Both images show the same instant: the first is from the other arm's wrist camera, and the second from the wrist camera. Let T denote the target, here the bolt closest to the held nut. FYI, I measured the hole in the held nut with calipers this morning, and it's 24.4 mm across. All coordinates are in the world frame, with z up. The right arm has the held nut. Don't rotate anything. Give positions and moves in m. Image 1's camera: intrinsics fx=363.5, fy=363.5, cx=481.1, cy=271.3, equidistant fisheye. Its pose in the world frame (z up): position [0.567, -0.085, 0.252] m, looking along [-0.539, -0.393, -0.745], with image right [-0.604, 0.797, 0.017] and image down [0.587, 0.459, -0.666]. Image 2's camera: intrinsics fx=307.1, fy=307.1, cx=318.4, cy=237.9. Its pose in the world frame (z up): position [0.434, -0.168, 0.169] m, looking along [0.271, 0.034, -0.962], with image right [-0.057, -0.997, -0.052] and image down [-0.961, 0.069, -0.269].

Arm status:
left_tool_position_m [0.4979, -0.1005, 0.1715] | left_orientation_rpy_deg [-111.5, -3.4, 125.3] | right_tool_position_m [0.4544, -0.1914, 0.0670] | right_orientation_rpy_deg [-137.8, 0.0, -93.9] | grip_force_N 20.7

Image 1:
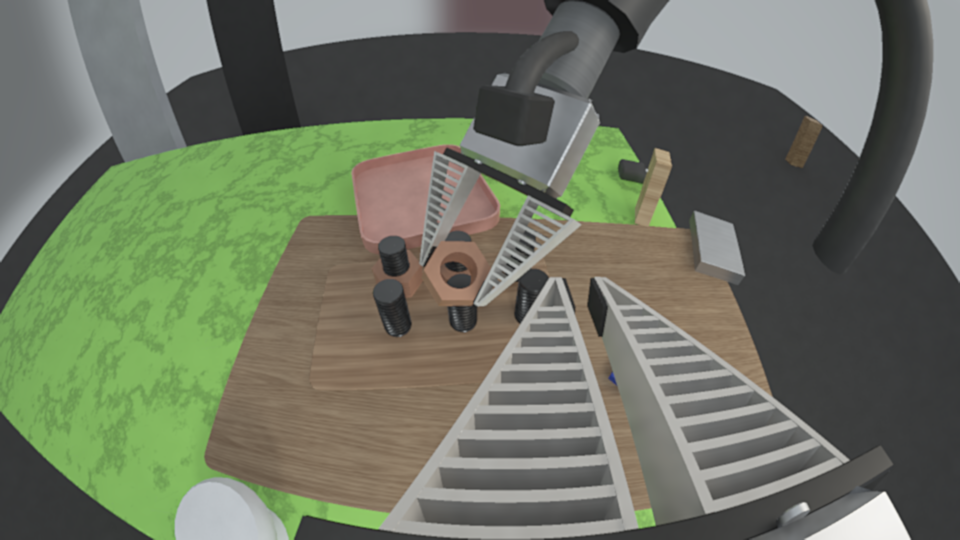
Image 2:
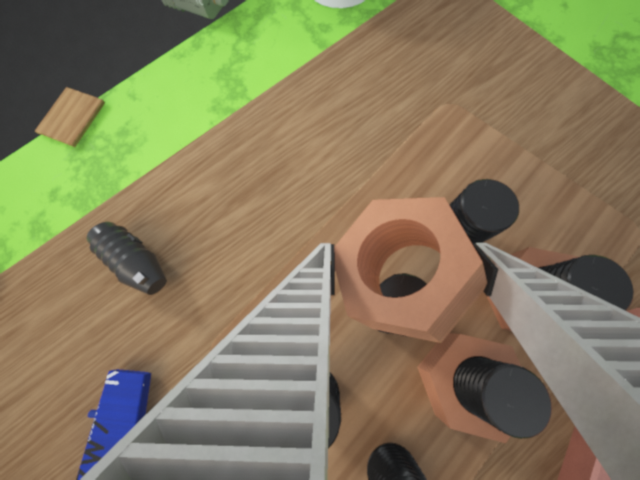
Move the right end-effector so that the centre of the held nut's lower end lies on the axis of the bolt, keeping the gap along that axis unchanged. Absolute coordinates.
[0.4468, -0.1910, 0.0670]
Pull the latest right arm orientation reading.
[-137.8, 0.0, -93.9]
